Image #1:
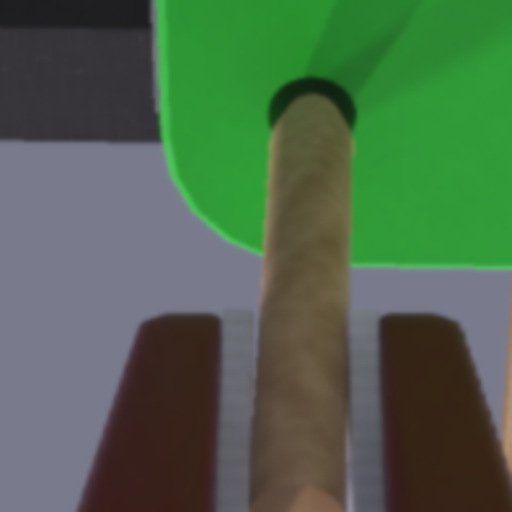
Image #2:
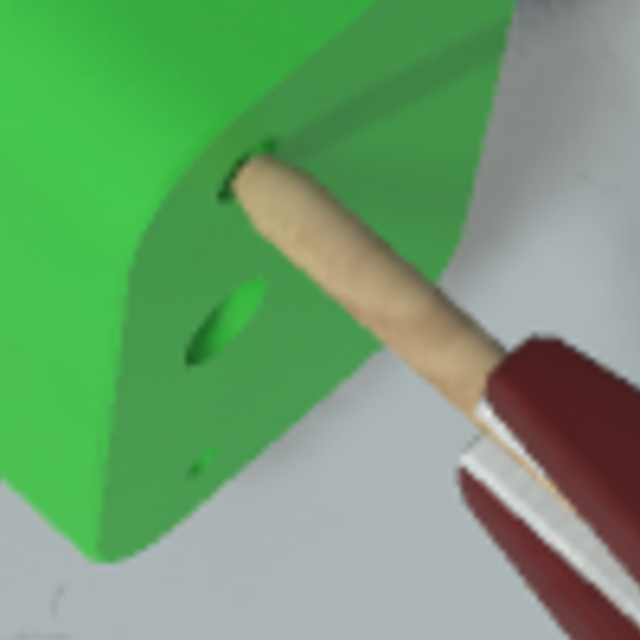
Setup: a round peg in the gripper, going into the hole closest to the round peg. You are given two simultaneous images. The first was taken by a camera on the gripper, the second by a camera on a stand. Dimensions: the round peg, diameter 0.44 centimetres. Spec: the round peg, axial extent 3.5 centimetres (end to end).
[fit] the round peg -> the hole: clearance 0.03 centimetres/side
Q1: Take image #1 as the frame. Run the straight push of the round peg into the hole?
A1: Yes. It's lined up and straight, so guide it straight in.
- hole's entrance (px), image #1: [312, 115]
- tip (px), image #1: [312, 117]
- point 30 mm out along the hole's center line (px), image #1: [294, 446]
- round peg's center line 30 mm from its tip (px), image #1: [298, 451]
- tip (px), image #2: [250, 171]
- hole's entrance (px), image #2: [248, 169]
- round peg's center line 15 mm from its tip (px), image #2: [437, 339]
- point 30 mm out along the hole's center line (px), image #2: [632, 507]
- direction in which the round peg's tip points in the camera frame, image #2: [-0.67, -0.65, 0.35]
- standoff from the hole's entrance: 0.2 mm
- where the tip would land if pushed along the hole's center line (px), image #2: [248, 170]
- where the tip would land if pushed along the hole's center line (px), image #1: [312, 115]
